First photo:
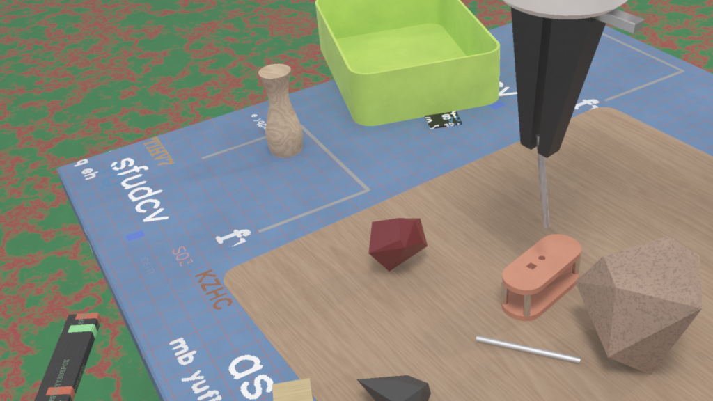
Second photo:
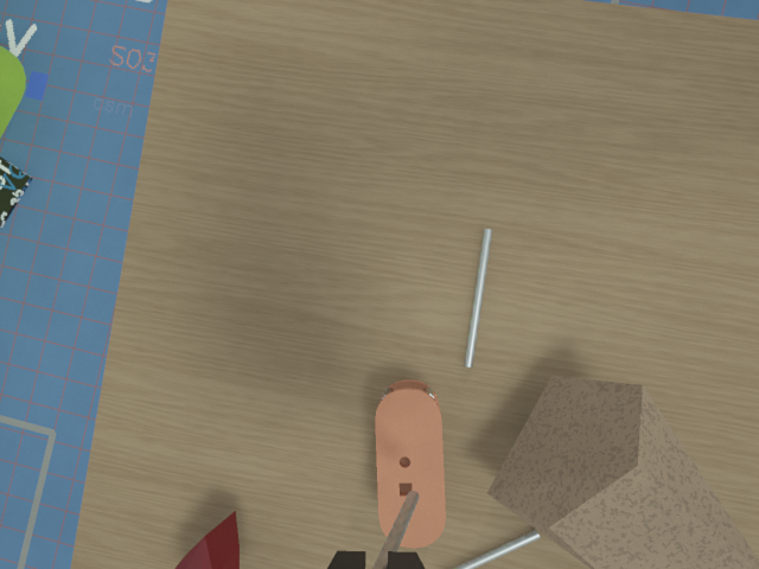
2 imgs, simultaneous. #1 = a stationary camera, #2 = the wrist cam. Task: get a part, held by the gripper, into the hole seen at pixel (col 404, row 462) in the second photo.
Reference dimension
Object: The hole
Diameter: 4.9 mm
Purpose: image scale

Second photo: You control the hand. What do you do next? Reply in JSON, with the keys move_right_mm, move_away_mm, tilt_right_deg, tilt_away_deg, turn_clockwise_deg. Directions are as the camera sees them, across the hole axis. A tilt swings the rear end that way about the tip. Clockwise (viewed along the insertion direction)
{"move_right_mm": -4.5, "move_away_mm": -3.0, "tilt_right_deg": 8, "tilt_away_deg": 0, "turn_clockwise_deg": 0}
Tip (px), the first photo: (546, 226)
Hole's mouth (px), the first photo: (541, 257)
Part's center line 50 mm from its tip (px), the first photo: (541, 161)
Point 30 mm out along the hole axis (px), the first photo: (544, 223)
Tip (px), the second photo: (413, 496)
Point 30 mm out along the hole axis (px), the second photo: (402, 485)
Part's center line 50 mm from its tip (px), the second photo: (386, 557)
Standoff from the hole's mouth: 31.8 mm
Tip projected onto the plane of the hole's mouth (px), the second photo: (414, 470)
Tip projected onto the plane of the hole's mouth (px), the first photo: (543, 262)
